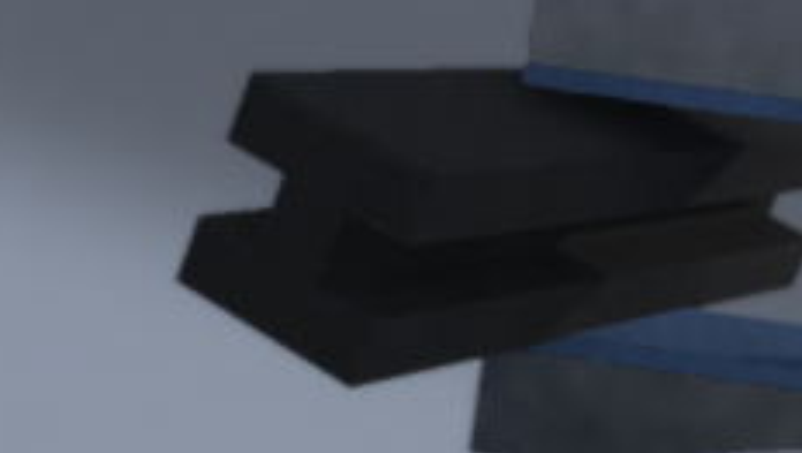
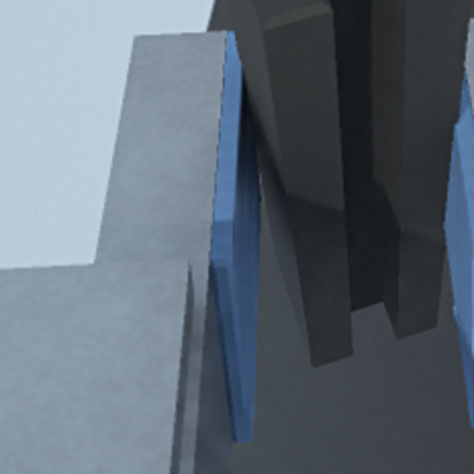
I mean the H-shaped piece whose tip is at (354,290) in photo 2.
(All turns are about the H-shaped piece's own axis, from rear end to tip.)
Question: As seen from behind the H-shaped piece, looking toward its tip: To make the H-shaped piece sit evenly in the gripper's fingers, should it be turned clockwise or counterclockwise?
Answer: clockwise

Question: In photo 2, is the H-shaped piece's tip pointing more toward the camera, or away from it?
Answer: away
